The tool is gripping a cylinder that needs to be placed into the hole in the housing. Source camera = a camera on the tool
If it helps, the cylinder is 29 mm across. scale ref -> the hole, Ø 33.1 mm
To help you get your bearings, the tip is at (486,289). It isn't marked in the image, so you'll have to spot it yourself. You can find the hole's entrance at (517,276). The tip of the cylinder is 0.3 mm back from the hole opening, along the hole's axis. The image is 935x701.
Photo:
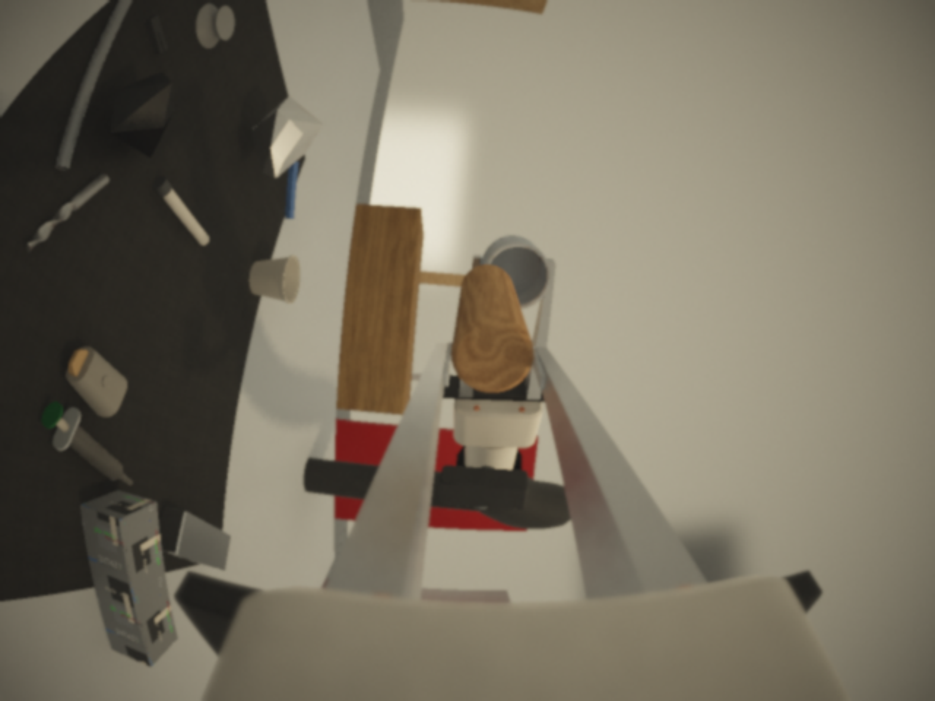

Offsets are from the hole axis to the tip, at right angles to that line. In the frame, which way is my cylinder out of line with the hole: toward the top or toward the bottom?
bottom
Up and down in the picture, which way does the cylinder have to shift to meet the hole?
Up
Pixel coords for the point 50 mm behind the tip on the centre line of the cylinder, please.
(489,317)
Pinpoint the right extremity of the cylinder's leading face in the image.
(509,289)
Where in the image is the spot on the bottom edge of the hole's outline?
(516,305)
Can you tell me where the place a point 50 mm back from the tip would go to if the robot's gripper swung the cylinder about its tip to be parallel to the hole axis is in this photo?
(490,317)
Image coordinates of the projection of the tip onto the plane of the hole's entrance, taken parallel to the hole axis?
(486,289)
